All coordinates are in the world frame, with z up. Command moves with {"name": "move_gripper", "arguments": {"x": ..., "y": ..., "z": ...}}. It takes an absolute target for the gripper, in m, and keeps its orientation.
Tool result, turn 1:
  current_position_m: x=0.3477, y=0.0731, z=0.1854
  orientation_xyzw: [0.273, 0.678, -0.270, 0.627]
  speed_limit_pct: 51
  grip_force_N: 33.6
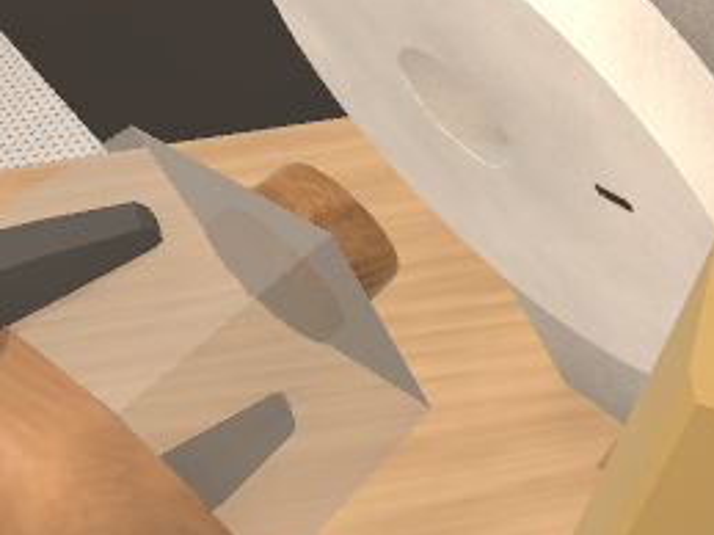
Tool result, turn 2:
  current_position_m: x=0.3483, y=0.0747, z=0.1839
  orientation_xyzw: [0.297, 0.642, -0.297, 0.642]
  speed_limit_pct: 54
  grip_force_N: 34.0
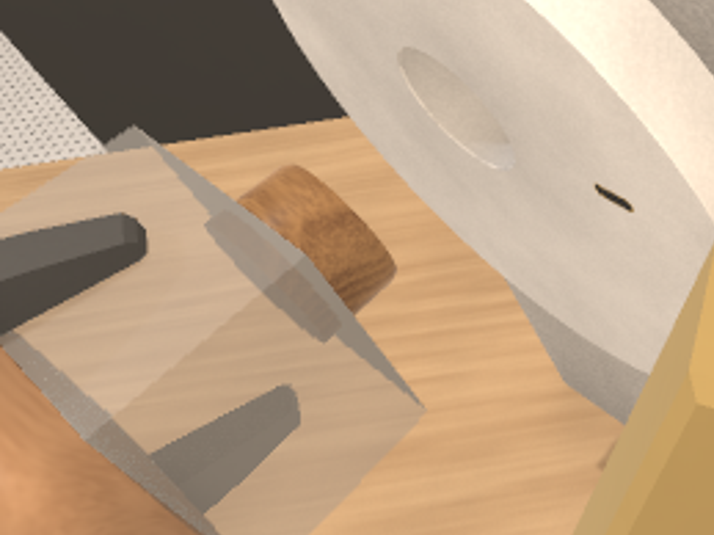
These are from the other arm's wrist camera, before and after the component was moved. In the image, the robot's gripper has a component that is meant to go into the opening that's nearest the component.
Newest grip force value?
34.0 N
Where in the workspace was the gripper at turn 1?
x=0.3477, y=0.0731, z=0.1854
